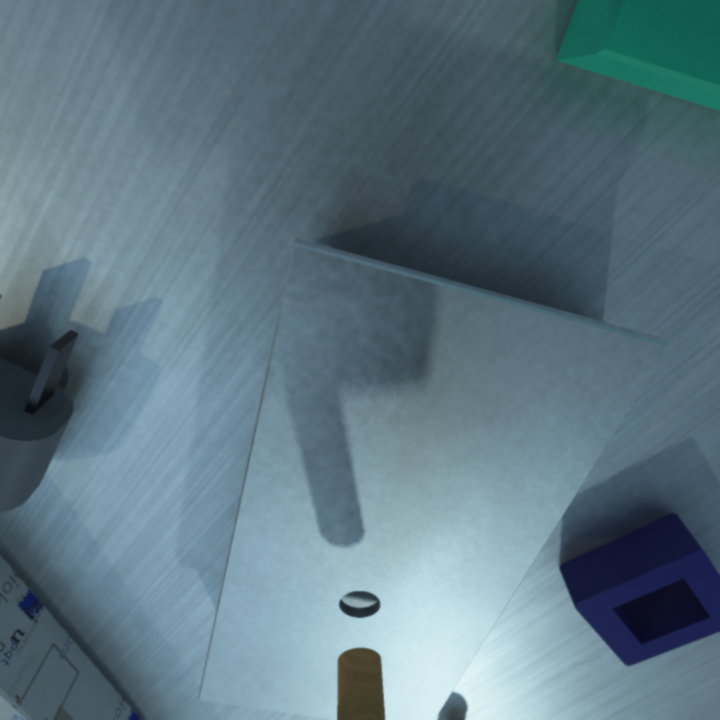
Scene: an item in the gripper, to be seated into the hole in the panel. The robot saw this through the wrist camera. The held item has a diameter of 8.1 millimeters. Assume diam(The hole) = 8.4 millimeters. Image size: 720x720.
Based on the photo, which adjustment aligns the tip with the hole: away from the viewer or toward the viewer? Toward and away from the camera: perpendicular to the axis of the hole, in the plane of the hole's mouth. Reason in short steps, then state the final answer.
Tip at [359, 660], hole at [359, 604]
Gap along the axis ≈ 11.0 mm
Pushed straight in, it lands at [360, 606]
Its miss has a component of 2.3 px away from the viewer
Scale that way ≈ 3.22 px/mm
Offset = 2.3 / 3.22 = 0.7 mm
=> toward
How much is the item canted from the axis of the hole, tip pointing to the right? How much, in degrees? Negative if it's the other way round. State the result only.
-3
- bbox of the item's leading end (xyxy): [337, 647, 381, 673]
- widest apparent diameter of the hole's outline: 41 px
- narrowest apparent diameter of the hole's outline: 27 px
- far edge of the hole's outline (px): [359, 617]
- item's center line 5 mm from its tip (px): [360, 689]
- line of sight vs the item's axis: 60 deg
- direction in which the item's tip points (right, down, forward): [-0.04, -0.49, 0.87]
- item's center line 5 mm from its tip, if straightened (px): [359, 689]
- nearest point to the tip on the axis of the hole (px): [359, 658]
